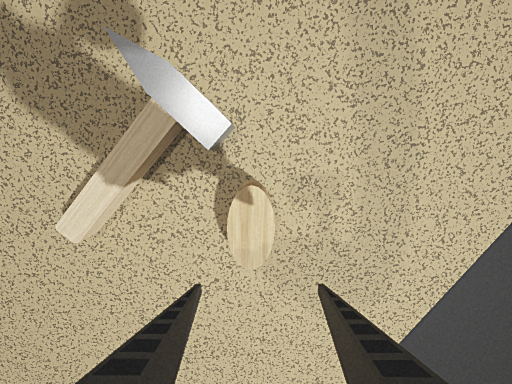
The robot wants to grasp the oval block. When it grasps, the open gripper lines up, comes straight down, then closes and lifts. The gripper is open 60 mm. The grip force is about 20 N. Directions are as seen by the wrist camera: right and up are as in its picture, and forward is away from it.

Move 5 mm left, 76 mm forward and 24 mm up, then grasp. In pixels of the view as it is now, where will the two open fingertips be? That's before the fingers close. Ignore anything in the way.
(220, 219) and (285, 219)

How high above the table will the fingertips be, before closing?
10 mm

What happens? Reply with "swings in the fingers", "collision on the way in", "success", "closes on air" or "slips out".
success

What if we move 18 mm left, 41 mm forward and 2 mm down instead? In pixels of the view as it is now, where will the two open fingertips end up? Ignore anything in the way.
(193, 261) and (274, 261)

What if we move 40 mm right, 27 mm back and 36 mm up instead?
(287, 228) and (451, 227)

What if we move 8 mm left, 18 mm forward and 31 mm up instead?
(196, 223) and (294, 222)

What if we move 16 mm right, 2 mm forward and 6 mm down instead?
(232, 298) and (346, 298)

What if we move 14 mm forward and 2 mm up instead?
(208, 272) and (310, 272)

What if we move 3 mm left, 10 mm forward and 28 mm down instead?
(200, 327) and (305, 327)

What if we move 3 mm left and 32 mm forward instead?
(210, 264) and (297, 264)
